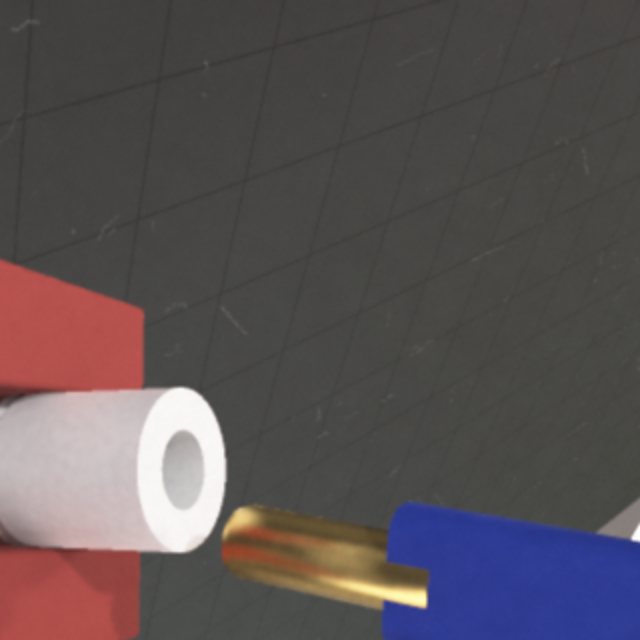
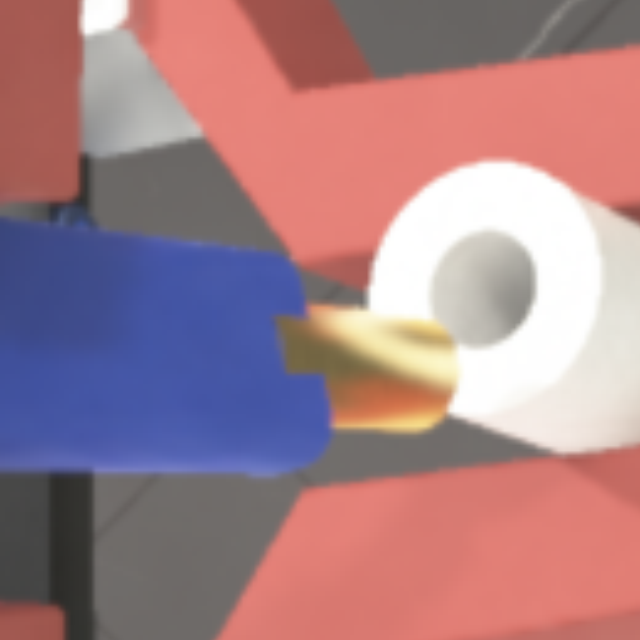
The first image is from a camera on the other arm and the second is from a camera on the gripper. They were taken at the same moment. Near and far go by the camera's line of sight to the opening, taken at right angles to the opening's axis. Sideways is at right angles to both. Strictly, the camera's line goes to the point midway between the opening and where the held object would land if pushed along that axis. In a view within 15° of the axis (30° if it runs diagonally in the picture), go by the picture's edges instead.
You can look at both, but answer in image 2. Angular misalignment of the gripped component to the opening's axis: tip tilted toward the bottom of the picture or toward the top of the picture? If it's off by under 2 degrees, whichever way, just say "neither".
up
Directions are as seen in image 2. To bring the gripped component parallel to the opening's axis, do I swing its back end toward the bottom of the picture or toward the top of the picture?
up
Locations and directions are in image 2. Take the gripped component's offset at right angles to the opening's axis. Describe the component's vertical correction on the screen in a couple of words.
Move it up
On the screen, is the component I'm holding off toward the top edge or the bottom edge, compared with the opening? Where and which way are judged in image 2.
bottom
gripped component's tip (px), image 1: x=239, y=539
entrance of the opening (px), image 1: x=183, y=470
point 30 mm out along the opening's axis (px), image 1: x=596, y=470
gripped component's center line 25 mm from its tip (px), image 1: x=588, y=611
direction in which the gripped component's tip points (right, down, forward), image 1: [-0.84, -0.14, 0.52]
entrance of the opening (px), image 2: x=482, y=288
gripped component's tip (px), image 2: x=418, y=373
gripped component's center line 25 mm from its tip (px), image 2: x=99, y=350
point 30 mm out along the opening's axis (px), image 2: x=127, y=132
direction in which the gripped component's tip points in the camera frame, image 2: [0.54, 0.01, 0.84]
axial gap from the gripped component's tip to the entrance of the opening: 5.2 mm
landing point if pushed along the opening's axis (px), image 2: x=471, y=393
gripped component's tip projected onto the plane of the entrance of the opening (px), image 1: x=177, y=537
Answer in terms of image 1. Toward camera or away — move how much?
0.7 mm away from the camera.
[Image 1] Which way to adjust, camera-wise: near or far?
Far.
